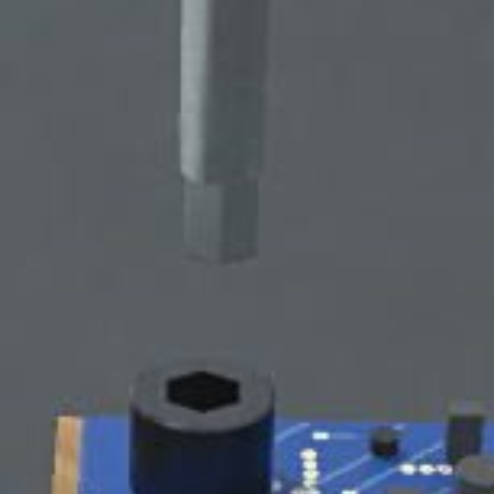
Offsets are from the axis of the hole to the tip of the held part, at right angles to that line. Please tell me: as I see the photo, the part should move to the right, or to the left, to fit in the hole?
To the left

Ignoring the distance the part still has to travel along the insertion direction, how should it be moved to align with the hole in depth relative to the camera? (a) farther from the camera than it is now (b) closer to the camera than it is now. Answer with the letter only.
b

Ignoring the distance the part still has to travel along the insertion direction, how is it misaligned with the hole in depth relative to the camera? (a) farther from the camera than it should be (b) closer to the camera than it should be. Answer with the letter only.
a

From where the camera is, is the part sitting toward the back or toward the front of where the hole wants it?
back
